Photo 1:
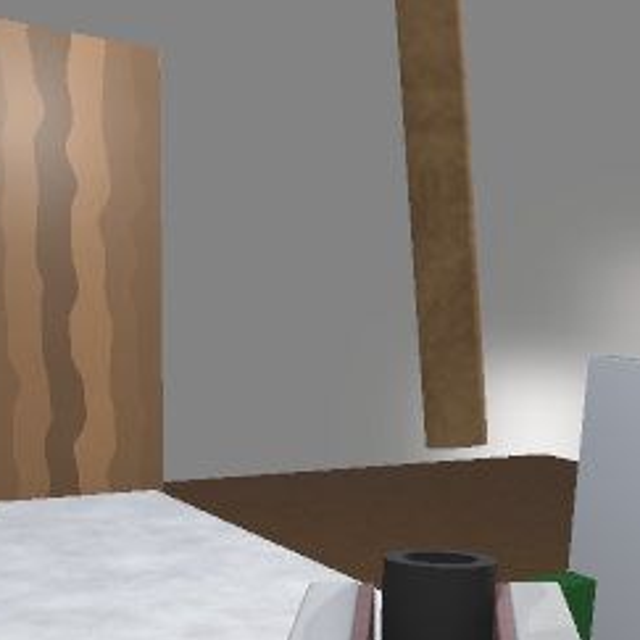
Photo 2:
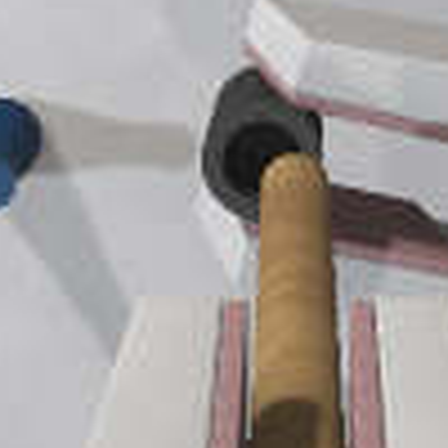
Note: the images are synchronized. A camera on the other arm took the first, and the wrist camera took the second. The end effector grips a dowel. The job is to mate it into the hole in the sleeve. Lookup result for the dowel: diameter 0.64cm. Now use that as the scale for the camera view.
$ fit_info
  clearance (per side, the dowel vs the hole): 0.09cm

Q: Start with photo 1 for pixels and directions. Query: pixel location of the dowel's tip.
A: [456, 445]

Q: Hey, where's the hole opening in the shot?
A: [440, 557]

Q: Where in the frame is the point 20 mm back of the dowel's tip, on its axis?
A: [444, 242]

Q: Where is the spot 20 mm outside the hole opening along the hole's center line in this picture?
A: [450, 368]

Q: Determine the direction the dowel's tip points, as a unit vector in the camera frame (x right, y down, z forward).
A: [0.07, 0.98, 0.20]

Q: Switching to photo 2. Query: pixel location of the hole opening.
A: [262, 161]

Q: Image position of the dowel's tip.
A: [295, 185]

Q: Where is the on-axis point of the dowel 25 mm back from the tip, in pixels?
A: [296, 286]

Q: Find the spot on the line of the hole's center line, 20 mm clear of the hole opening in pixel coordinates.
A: [257, 204]

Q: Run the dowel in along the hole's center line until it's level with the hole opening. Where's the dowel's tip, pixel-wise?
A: [296, 160]

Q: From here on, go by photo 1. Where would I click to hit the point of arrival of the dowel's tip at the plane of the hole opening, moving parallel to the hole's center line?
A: [450, 563]

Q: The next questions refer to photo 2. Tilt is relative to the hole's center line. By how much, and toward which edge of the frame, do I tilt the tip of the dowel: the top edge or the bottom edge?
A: 7.0° toward the bottom edge

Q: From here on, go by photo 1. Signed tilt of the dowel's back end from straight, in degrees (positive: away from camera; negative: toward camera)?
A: -2.5°

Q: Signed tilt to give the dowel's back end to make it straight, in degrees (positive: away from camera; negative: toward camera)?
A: +2.5°
